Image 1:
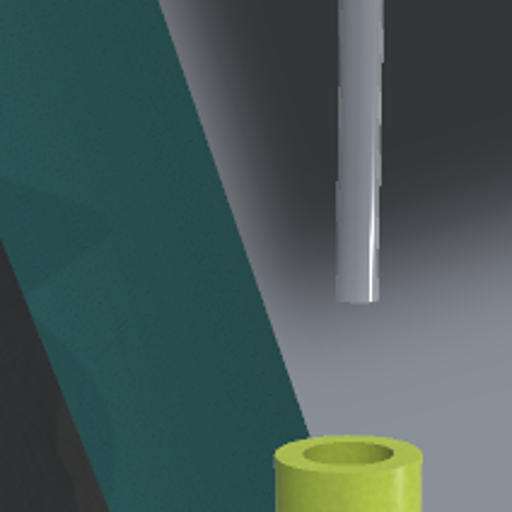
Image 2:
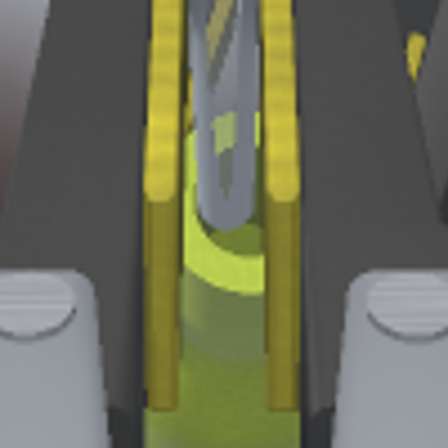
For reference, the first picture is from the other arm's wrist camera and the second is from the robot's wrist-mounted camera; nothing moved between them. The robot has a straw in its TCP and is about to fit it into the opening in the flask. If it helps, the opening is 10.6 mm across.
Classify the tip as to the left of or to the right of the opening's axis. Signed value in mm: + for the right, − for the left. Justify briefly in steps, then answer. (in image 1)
Tip at (356, 299), opening at (348, 453)
Gap along the axis ≈ 17.1 mm
Pushed straight in, it lands at (357, 442)
Its miss has a component of 9.1 px to the right
Scale that way ≈ 8.52 px/mm
Offset = 9.1 / 8.52 = 1.1 mm
Answer: +1.1

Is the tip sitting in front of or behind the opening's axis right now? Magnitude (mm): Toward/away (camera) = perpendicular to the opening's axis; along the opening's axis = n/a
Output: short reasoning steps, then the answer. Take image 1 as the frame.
Image 1: tip at (356, 299), opening at (348, 453)
Image 2: tip at (225, 201), opening at (250, 200)
Let g be the gap along the axis, d the offset away from image 1's camera, and s the offset to the right in image 1
s ≈ 1.1 mm
In image 1 it looks 17.8 mm out along the axis: 0.97 g + 0.26 d = 17.8
In image 2 it looks -0.4 mm out along the axis: 0.25 g - 0.95 d + 0.19 s = -0.4
Solving: g = 17.0 mm, d = 5.1 mm
Answer: 5.1 mm behind

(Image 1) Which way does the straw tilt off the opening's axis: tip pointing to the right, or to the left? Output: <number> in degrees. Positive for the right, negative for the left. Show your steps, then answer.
Tip at (356, 299)
30 mm back along its center line: (361, 33)
If it were straight, that would be at (355, 33)
The difference has a component of 5.6 px to the right
At about 8.95 px/mm, that's 5.6 / 8.95 = 0.6 mm
Its back end leans asin(0.6 / 30) = 1° that way, so its tip points to the left
Answer: -1
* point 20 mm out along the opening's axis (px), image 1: (347, 280)
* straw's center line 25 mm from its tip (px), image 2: (224, 119)
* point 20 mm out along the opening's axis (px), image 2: (256, 140)
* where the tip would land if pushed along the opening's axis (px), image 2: (222, 249)

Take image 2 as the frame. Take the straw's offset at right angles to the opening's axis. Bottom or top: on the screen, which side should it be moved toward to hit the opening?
top
